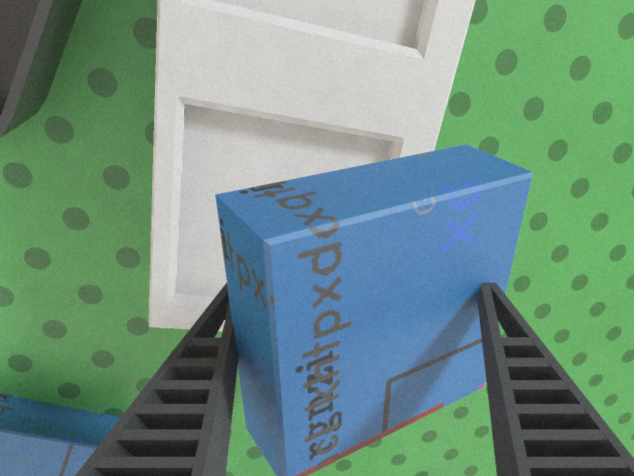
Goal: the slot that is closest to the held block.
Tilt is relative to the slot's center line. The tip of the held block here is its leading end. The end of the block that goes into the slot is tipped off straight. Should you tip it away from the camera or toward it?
away
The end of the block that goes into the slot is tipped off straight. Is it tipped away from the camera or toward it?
toward
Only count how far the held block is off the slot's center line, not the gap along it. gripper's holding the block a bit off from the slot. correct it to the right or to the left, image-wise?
to the left
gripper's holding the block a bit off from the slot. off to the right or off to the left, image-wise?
to the right
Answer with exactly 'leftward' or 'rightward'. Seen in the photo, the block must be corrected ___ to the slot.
leftward
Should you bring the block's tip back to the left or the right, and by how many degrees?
The right, 19°
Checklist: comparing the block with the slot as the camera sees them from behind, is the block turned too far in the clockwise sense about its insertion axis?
No
